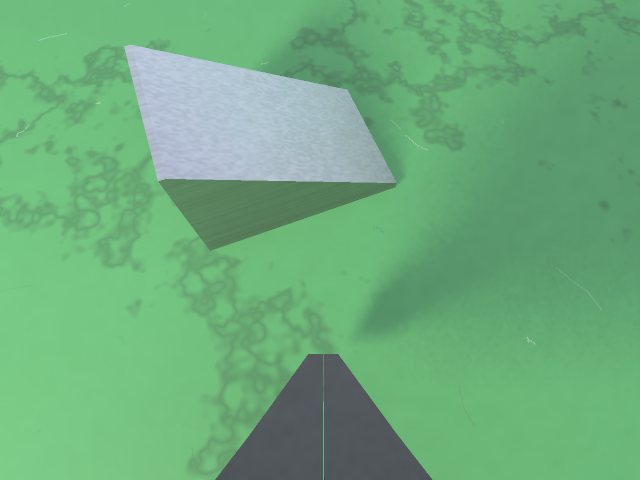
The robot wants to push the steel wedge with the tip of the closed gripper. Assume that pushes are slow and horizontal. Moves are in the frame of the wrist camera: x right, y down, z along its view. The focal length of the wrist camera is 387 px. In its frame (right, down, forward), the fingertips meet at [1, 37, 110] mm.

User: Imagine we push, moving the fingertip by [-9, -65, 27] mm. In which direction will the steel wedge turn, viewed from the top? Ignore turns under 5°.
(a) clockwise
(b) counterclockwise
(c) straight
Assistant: b

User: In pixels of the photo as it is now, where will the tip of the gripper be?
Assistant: [296, 159]

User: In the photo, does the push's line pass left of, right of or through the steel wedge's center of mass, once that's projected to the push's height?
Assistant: Right of it
